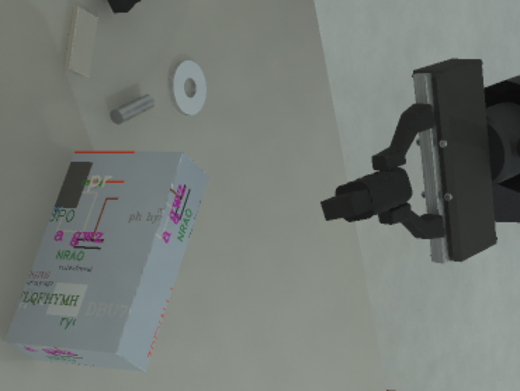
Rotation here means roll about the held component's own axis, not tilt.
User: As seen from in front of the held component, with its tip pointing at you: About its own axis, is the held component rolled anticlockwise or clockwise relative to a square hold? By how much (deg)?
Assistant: 13° anticlockwise

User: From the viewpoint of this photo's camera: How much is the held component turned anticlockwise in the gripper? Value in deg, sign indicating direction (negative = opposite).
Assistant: 13
